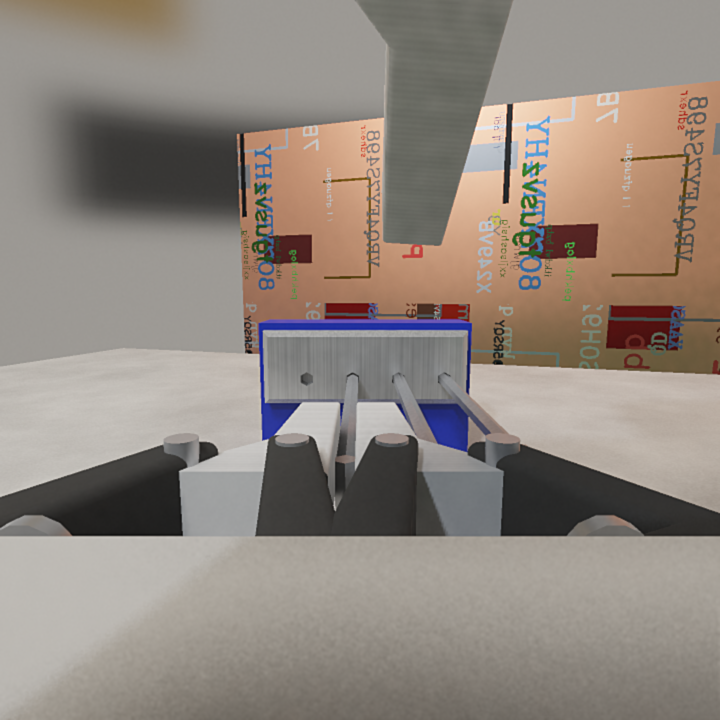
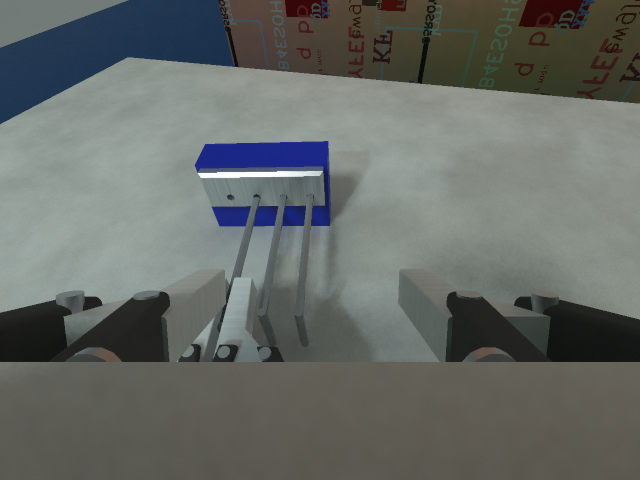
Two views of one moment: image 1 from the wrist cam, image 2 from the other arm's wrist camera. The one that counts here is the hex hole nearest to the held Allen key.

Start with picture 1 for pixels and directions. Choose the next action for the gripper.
It's lined up and straight, so guide it straight in.
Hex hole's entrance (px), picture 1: (352, 379)
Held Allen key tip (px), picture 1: (352, 379)
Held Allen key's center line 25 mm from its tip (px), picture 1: (351, 396)
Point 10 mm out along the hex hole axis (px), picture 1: (352, 385)
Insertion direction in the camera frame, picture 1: [0.00, -0.15, 0.99]
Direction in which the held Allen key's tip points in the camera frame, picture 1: [0.00, -0.15, 0.99]
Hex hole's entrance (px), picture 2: (257, 197)
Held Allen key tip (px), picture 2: (256, 199)
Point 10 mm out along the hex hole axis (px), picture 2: (254, 208)
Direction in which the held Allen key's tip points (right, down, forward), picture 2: [0.04, -0.75, 0.66]
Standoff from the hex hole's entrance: 1.8 mm
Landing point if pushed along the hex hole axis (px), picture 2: (257, 197)
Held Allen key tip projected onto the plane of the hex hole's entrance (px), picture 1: (352, 378)
